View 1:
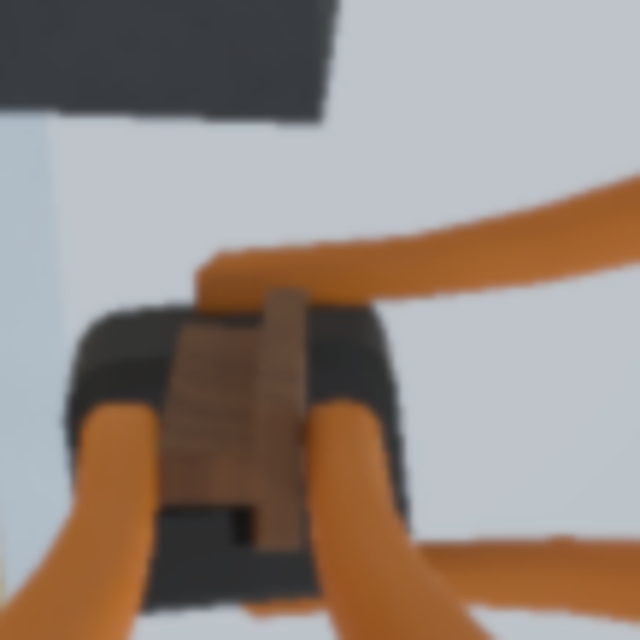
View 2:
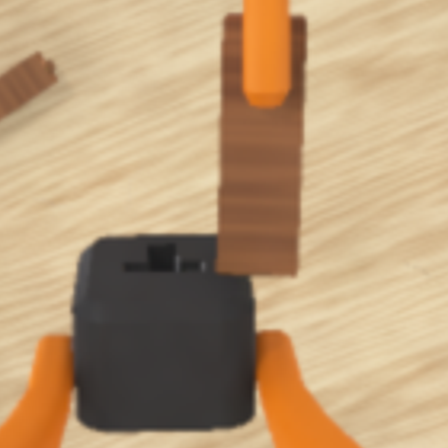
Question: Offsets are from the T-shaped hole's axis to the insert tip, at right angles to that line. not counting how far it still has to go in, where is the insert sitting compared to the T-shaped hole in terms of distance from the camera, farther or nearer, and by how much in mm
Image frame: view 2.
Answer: nearer, 3.8 mm
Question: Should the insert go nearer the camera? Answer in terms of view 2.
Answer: No
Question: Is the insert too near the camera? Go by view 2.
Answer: Yes
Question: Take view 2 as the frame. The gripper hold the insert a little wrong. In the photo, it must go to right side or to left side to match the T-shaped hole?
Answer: Left side
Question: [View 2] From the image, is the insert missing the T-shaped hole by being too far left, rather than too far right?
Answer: No
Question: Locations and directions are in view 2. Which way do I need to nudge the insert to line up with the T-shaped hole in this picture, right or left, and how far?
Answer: Left, 11.9 mm
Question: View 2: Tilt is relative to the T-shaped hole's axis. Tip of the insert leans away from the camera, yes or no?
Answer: No
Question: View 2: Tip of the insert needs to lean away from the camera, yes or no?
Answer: Yes
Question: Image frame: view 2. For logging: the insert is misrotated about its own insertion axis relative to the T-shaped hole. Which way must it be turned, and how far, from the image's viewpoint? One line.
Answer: counterclockwise 6 degrees
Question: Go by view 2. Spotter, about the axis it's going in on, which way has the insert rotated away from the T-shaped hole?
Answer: Clockwise
